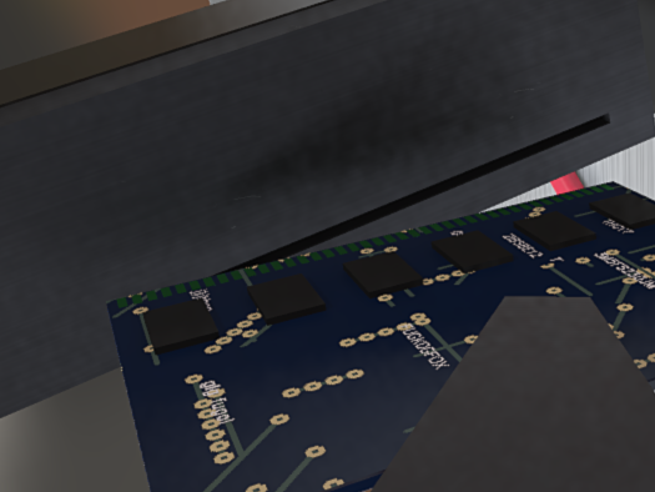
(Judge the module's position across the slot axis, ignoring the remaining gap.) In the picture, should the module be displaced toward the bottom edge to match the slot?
No
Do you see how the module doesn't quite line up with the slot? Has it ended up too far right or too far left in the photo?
It's ended up too far left.
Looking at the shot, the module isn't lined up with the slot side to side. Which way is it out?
Left
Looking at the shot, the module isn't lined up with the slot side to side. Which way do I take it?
Right
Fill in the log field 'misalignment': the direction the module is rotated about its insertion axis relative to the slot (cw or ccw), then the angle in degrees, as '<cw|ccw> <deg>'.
cw 10
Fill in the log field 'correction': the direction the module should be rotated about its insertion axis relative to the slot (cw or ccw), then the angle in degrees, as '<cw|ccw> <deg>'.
ccw 10
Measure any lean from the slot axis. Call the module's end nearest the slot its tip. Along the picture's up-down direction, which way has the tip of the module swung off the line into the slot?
Downward
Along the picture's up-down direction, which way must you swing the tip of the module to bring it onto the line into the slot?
Upward
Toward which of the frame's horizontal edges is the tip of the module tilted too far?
Toward the bottom edge
